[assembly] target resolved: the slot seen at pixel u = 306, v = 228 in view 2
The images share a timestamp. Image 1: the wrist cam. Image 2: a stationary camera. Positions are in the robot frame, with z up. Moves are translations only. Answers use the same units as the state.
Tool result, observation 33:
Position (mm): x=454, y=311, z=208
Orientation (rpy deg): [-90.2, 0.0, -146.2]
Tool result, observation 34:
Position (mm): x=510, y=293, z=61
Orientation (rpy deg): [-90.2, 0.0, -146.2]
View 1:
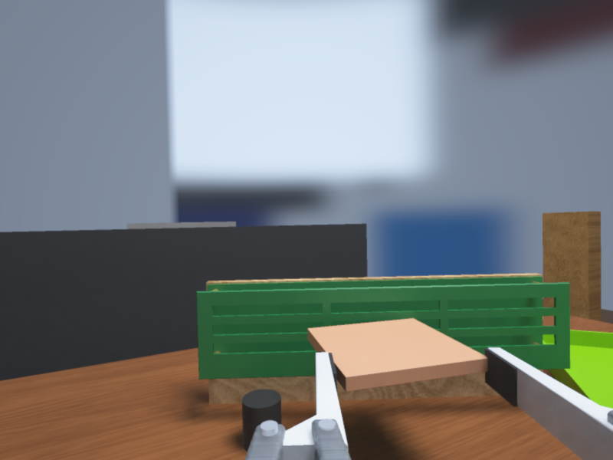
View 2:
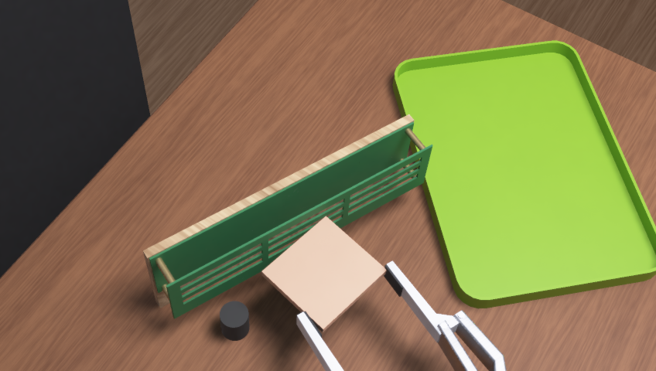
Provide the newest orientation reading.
[-90.2, 0.0, -146.2]
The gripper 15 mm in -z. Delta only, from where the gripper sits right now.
x=0, y=0, z=-15
